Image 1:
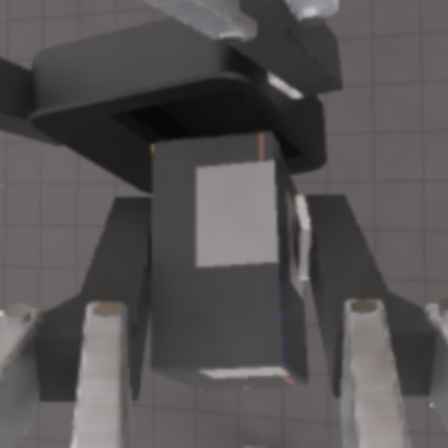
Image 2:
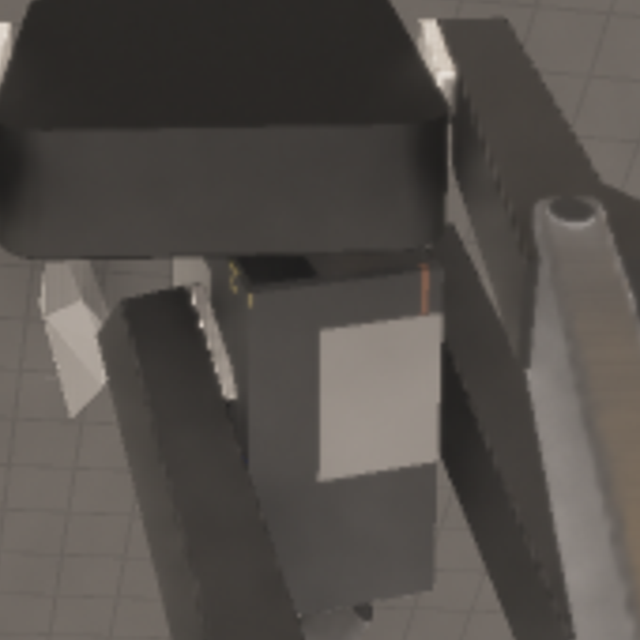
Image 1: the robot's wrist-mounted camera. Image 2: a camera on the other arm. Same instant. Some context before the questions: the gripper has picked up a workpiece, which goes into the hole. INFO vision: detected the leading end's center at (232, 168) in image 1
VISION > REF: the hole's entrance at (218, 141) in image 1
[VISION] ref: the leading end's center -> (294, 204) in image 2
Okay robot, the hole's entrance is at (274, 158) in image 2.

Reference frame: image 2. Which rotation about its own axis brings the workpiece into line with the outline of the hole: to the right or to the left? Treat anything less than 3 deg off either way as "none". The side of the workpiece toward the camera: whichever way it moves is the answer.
left

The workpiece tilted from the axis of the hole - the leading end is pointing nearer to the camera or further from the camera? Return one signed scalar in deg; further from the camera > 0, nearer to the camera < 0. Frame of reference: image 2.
-1

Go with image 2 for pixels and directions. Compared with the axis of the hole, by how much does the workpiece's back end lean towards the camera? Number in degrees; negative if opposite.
-1

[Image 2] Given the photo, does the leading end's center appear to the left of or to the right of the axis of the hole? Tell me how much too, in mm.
right, 2.9 mm

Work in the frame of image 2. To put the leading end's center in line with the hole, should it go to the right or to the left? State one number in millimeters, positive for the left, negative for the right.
+2.9

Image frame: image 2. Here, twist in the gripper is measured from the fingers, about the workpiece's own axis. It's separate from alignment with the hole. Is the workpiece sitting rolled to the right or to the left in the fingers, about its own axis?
left

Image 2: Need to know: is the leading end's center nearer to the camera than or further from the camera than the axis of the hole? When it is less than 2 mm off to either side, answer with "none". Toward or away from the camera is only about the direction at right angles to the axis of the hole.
none

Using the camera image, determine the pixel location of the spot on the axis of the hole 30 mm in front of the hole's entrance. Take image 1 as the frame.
(219, 265)

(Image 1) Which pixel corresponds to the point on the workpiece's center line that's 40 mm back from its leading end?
(236, 343)

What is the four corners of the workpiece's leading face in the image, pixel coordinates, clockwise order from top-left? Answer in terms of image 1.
(157, 141), (269, 131), (295, 191), (202, 199)

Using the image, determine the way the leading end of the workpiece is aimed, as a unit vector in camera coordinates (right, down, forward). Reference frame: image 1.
[-0.03, -0.93, 0.37]

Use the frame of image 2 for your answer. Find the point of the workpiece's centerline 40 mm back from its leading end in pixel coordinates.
(292, 463)

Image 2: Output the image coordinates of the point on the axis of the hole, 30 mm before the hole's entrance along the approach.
(273, 360)

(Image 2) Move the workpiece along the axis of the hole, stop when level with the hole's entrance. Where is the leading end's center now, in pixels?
(295, 155)

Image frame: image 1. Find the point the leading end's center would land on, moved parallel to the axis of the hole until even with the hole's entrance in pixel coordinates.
(231, 140)
